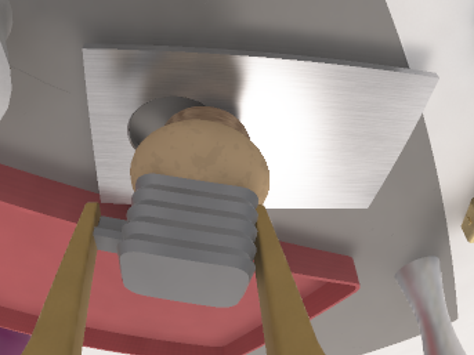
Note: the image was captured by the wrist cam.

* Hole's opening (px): (173, 133)
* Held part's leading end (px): (206, 139)
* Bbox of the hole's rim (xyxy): [128, 97, 219, 164]
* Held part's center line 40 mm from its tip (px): (188, 248)
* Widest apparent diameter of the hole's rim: 90 px
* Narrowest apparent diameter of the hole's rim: 66 px
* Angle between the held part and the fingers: 11°
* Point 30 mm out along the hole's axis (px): (172, 209)
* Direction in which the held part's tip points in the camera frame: [0.14, -0.69, 0.71]
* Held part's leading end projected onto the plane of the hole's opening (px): (205, 134)

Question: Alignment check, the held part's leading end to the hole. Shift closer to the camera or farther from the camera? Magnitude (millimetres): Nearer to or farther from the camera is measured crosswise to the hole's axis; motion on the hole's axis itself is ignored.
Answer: Closer, 0.7 mm

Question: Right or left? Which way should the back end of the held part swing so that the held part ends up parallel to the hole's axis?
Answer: Right

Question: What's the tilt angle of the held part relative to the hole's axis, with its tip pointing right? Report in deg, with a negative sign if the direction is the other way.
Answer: 9
